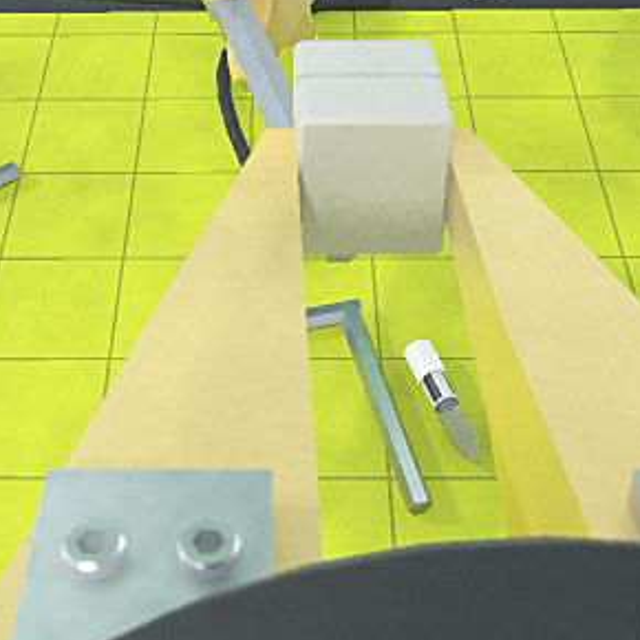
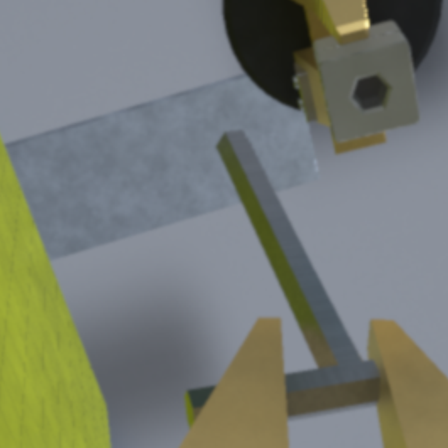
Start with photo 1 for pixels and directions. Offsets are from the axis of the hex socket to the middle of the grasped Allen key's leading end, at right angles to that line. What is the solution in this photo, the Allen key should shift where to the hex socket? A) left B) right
B
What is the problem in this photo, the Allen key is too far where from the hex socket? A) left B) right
A
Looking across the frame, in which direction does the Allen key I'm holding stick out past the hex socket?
To the left.
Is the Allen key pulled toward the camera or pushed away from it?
pushed
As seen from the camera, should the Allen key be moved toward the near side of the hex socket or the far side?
near
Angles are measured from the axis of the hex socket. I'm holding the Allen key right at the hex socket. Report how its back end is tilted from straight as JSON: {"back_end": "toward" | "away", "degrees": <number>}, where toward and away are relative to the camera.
{"back_end": "toward", "degrees": 15}
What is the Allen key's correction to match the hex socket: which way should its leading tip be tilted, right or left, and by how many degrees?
Left, 14 degrees
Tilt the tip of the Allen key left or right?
Left
